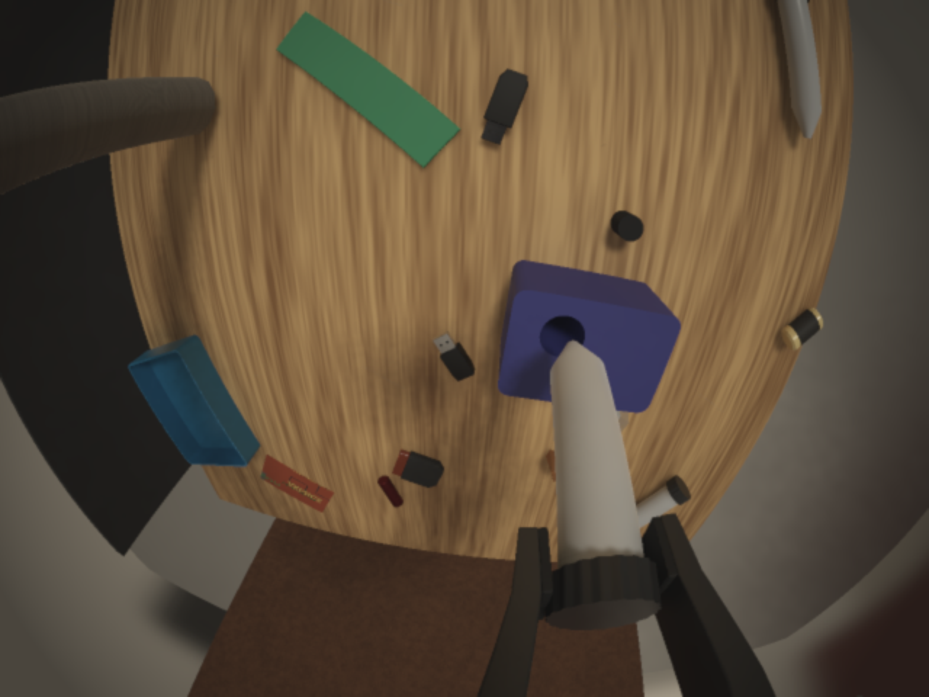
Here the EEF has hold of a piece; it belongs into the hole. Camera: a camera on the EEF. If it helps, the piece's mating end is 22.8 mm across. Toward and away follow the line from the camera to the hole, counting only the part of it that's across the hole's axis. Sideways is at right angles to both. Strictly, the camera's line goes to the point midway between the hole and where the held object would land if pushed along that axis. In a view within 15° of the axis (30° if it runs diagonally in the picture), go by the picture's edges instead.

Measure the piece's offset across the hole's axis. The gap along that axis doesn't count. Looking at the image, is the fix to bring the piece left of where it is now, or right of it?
The fix is to bring it left.
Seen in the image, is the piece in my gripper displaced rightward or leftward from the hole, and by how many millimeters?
Rightward, 3.6 mm
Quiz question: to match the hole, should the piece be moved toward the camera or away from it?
Away from it
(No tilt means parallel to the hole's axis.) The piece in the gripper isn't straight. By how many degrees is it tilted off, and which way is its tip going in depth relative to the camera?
5°, tip toward the camera
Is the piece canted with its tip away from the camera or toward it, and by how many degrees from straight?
Tip toward the camera, 5°
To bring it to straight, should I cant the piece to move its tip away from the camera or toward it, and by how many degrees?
Tip away from the camera, 5°
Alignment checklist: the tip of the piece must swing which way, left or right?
left
